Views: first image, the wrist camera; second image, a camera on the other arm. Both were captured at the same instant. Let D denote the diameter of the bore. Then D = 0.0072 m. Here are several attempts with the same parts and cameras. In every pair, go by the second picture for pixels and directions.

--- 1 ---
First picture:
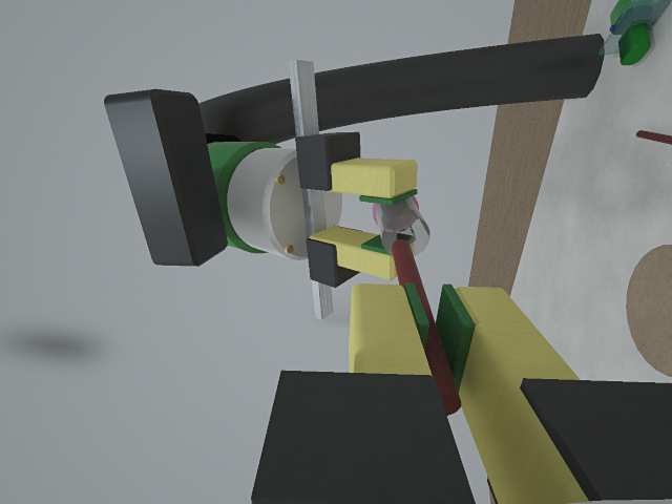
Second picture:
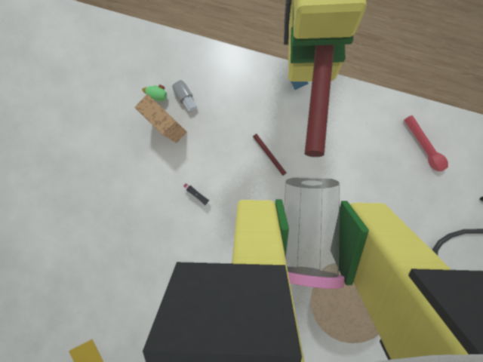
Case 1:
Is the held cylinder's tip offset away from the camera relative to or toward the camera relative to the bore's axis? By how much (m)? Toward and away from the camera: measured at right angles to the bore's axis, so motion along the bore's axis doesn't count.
0.0032 m toward

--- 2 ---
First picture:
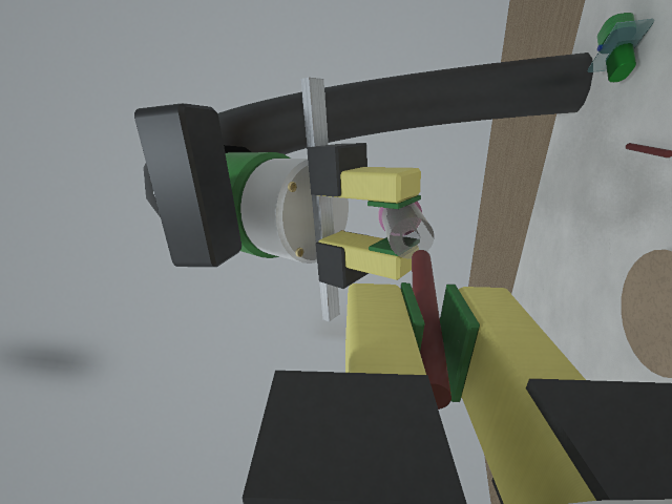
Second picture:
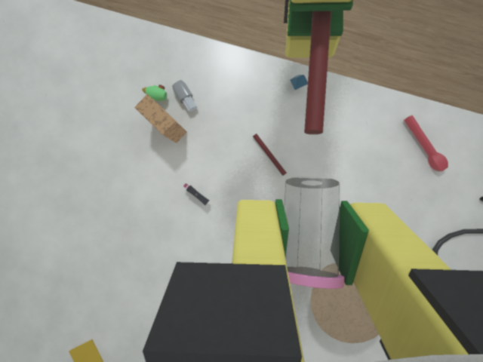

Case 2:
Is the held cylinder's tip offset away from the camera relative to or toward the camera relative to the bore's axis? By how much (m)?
0.0001 m toward

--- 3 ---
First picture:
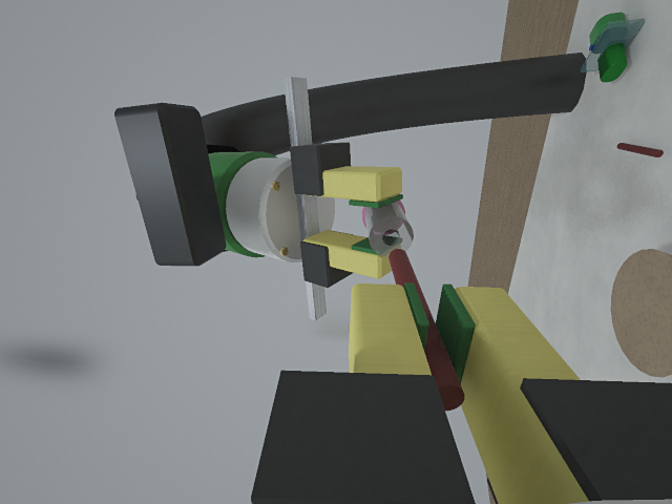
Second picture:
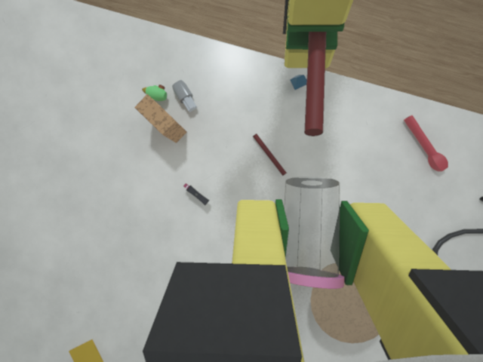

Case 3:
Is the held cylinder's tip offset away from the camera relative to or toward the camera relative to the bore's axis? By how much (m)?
0.0000 m
